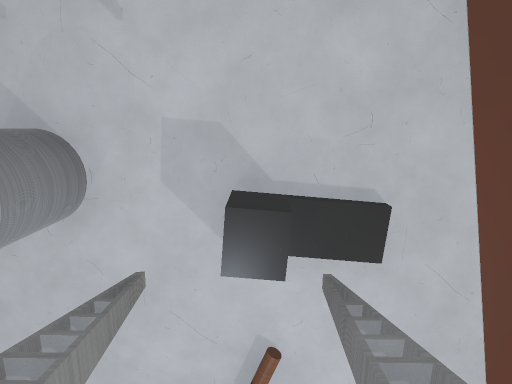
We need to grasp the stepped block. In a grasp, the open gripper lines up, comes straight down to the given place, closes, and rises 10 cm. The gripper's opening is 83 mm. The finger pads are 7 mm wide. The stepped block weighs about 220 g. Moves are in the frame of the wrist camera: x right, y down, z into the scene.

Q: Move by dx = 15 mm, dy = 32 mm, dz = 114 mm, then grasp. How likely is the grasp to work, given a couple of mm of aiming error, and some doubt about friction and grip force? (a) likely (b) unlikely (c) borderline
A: b

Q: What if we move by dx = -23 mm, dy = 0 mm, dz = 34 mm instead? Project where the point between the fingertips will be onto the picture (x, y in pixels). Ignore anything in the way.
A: (198, 263)

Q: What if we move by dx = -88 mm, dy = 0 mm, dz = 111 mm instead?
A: (138, 241)

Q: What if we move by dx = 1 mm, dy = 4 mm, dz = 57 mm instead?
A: (242, 260)

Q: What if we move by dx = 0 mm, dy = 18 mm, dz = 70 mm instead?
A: (241, 277)

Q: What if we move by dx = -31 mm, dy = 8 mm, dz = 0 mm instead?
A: (167, 296)

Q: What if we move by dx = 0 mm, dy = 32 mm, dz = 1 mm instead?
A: (234, 346)

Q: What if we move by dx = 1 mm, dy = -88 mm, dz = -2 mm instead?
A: (236, 90)
